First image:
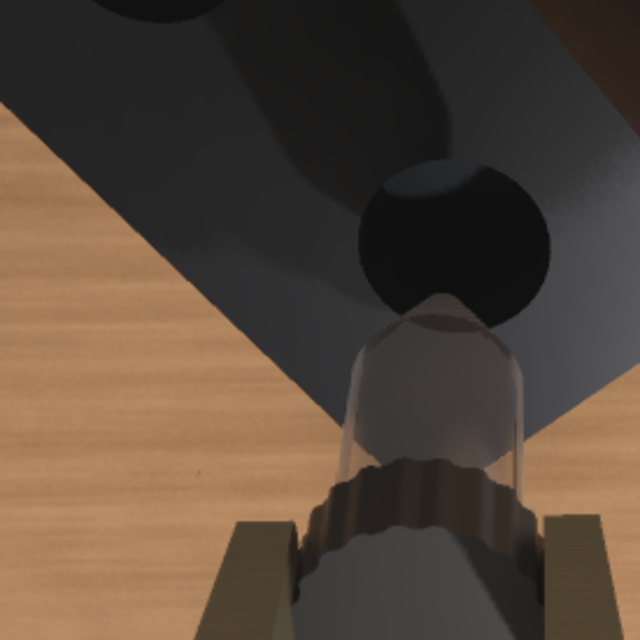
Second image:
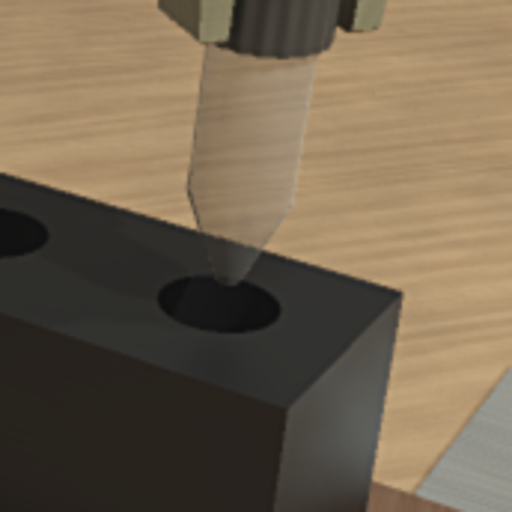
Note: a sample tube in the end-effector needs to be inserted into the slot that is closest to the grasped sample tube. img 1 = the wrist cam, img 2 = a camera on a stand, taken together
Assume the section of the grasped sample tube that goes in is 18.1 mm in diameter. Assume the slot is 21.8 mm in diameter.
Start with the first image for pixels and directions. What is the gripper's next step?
Move the sample tube 4.1 mm nearer to the camera. Then slide it straight in.
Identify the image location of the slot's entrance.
(454, 249)
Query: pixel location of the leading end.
(443, 310)
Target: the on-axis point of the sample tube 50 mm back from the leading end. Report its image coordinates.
(422, 591)
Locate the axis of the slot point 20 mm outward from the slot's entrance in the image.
(446, 337)
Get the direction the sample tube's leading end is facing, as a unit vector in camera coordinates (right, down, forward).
[-0.06, -0.63, 0.78]
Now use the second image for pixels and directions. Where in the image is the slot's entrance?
(218, 303)
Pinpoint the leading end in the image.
(227, 279)
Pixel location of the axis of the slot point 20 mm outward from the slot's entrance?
(231, 200)
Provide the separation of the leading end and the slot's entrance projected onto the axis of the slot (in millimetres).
7.0 mm
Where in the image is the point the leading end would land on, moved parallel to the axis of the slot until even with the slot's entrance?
(223, 314)
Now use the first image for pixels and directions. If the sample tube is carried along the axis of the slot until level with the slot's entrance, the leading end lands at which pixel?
(446, 280)
